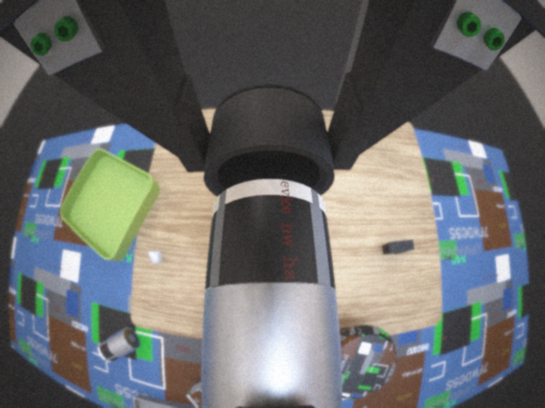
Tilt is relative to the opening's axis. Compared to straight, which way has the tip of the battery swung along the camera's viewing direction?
Away from the camera

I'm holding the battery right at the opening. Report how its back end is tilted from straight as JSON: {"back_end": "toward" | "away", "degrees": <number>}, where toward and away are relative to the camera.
{"back_end": "toward", "degrees": 9}

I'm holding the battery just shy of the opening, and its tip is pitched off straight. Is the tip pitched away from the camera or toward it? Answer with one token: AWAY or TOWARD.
AWAY

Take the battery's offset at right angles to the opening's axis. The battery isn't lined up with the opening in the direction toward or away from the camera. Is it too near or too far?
Too near

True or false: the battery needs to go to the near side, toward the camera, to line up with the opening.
False
